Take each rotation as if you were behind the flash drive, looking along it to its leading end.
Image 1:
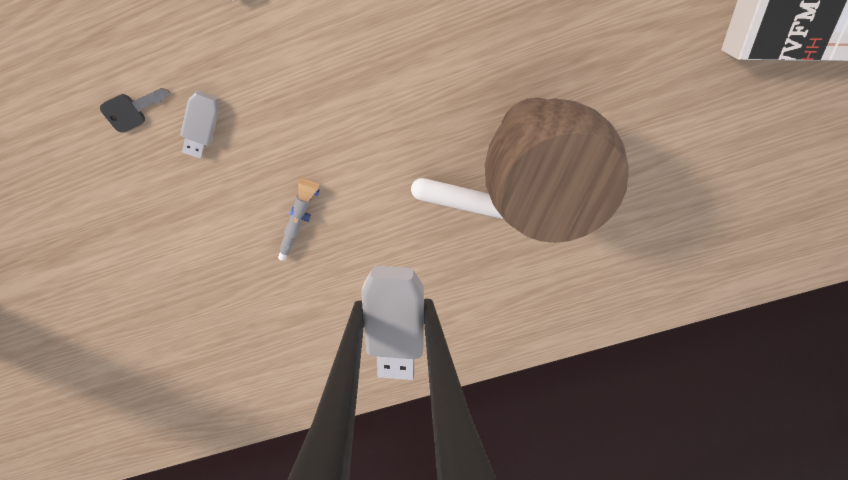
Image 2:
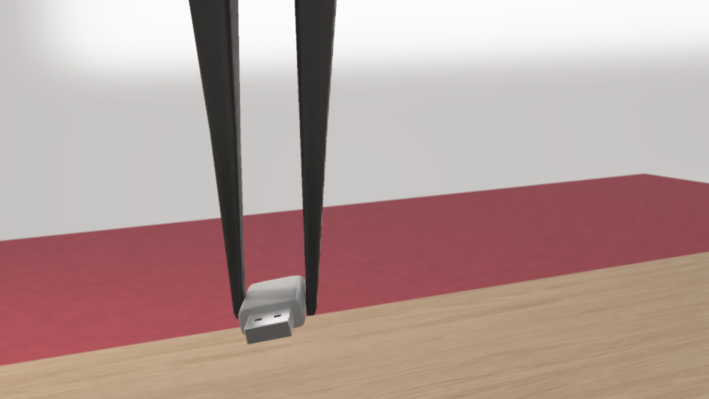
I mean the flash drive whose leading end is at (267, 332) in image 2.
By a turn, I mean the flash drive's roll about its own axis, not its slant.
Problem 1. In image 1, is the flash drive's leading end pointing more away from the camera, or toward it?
away
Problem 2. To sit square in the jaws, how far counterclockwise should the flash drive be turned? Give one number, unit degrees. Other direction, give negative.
9
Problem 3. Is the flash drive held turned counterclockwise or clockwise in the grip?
clockwise
